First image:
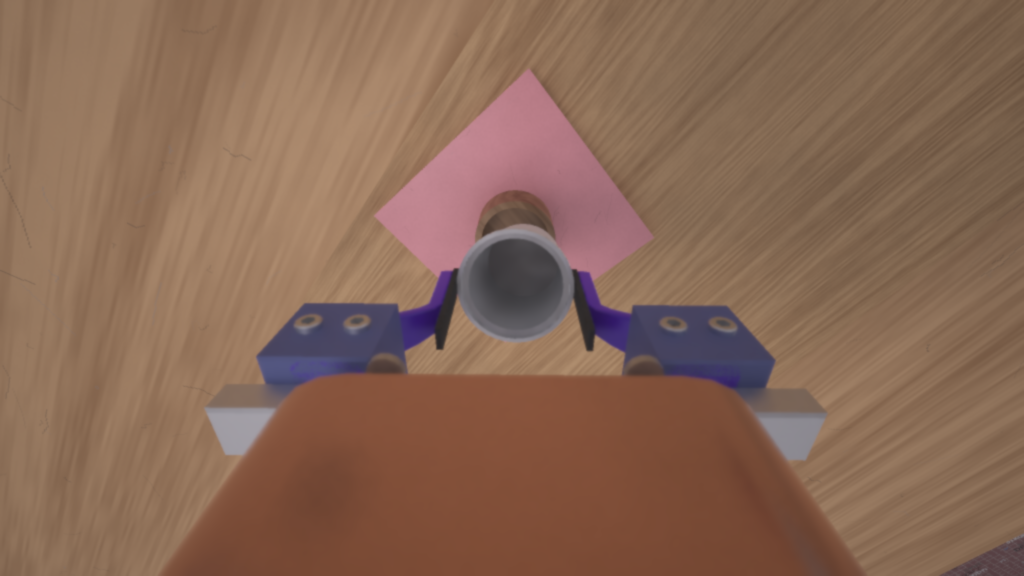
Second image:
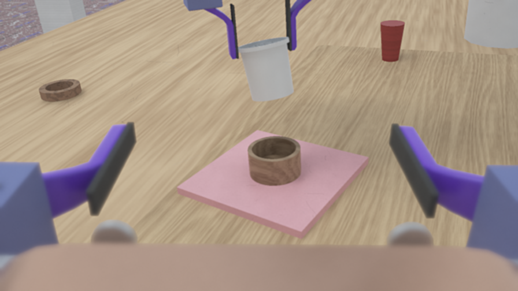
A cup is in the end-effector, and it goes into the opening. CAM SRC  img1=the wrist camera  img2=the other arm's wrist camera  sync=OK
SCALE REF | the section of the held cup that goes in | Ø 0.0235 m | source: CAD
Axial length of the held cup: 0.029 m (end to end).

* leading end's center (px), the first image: [523, 262]
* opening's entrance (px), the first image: [515, 240]
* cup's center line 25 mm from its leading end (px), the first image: [516, 283]
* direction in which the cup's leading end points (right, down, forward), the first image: [0.10, -0.27, 0.96]
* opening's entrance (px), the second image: [273, 148]
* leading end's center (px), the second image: [272, 95]
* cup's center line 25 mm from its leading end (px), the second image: [264, 50]
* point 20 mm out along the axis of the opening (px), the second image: [272, 116]
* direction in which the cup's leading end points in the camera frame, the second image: [0.20, 0.93, 0.30]
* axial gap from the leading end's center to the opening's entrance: 30.7 mm
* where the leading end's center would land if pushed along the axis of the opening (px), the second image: [275, 143]
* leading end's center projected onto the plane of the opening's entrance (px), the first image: [522, 228]
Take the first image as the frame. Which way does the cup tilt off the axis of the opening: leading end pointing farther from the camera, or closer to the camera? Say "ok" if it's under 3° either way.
farther
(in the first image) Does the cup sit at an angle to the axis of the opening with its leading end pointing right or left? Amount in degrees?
right, 5°
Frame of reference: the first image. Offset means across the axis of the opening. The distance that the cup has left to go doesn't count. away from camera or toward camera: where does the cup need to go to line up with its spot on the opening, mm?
away from camera, 4.8 mm
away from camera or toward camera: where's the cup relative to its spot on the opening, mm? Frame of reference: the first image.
toward camera, 4.8 mm
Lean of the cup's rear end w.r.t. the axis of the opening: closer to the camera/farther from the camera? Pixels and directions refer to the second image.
farther
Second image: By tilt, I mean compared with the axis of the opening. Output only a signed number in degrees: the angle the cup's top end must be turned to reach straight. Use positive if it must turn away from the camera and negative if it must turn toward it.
-10
